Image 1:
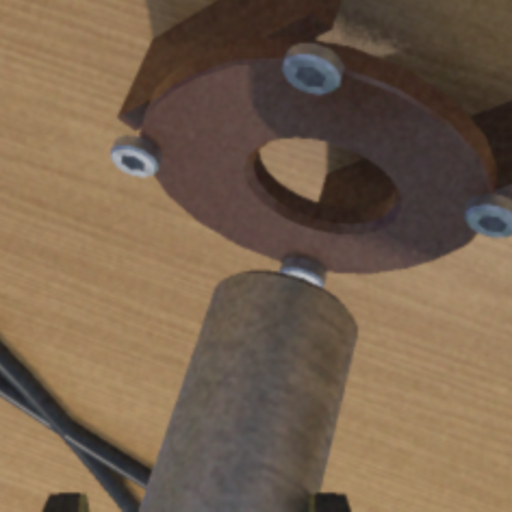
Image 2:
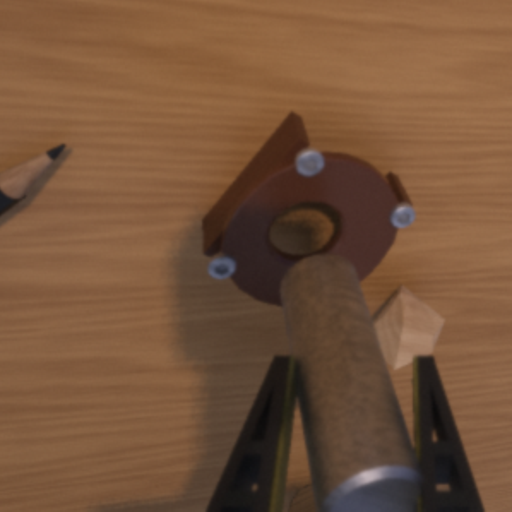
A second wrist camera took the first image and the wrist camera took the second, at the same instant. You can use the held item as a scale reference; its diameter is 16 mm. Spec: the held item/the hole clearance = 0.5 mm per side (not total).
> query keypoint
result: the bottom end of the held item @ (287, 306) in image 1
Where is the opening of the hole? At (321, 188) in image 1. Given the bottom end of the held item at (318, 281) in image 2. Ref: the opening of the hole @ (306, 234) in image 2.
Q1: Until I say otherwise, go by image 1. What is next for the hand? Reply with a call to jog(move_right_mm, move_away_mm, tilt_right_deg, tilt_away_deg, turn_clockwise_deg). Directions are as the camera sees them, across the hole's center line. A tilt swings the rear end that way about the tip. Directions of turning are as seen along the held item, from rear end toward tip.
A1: jog(0.0, 0.0, 0, 0, 0)
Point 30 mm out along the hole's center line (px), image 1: (249, 438)
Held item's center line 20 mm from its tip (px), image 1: (233, 492)
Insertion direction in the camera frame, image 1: [0.27, -0.71, 0.65]
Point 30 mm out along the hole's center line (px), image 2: (331, 335)
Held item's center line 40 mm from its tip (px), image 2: (363, 465)
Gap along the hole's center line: 15 mm
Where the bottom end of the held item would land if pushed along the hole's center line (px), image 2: (307, 234)
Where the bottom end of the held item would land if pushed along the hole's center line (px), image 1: (321, 188)
